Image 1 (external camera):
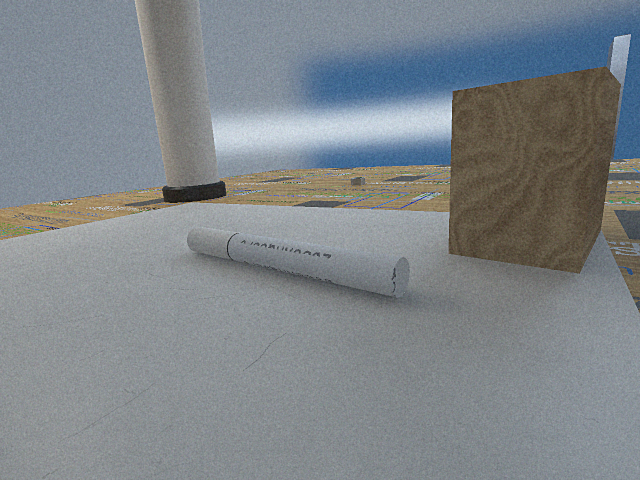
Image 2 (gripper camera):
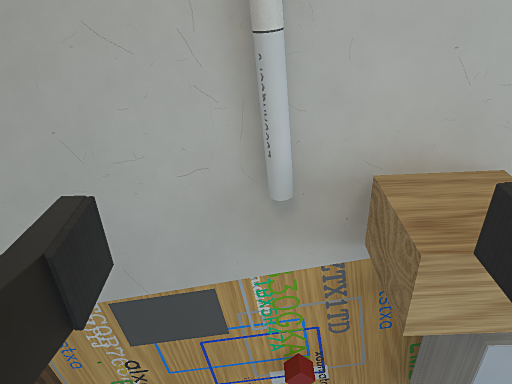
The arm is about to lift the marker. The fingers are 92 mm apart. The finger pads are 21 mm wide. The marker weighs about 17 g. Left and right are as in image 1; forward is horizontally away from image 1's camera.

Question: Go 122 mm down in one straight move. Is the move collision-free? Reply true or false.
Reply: true
